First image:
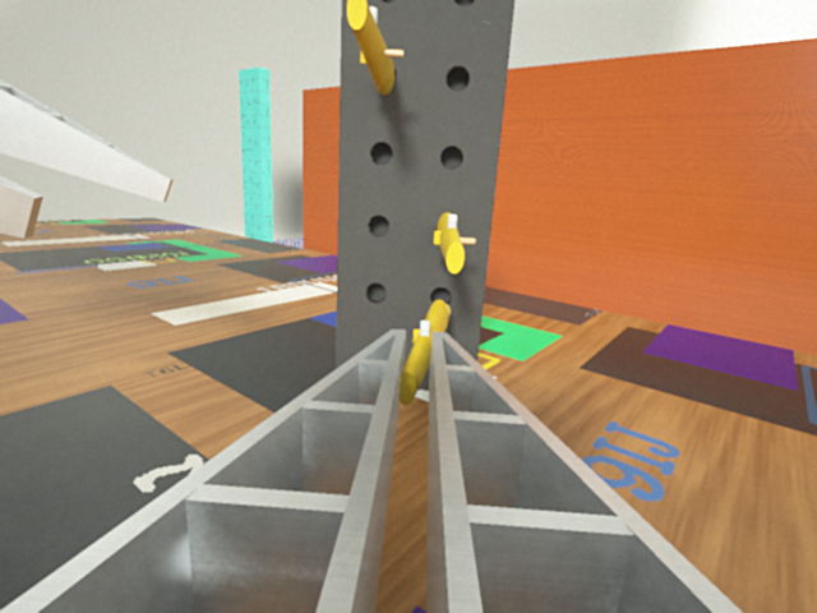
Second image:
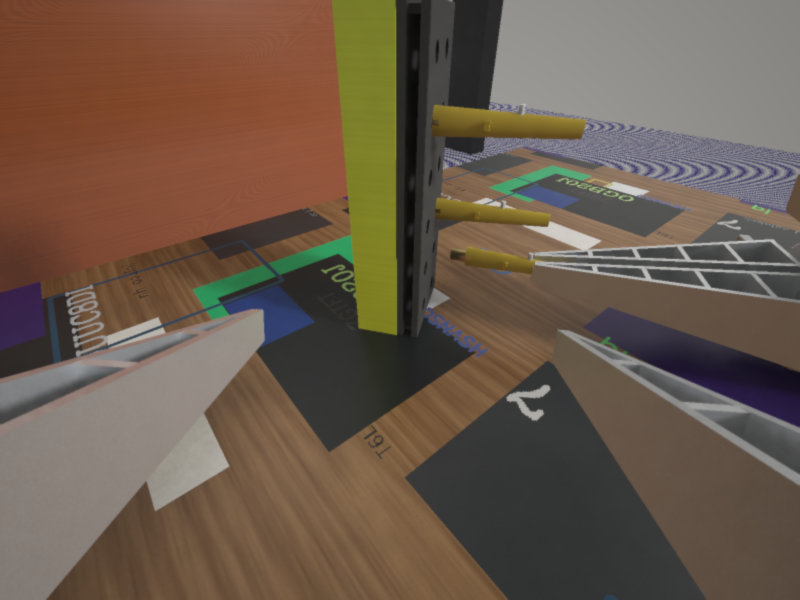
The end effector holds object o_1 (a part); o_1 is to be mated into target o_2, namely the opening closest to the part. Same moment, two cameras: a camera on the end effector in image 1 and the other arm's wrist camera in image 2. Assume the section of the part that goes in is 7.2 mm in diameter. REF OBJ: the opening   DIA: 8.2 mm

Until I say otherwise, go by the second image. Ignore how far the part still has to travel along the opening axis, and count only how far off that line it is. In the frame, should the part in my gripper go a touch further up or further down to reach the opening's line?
up
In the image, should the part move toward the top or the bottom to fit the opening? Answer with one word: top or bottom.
top
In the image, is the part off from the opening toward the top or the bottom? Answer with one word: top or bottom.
bottom
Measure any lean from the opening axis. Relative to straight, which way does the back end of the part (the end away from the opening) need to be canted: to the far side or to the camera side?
Far side
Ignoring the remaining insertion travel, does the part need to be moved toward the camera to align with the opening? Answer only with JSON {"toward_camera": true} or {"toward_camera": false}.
{"toward_camera": true}
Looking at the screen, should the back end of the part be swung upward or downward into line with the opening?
upward
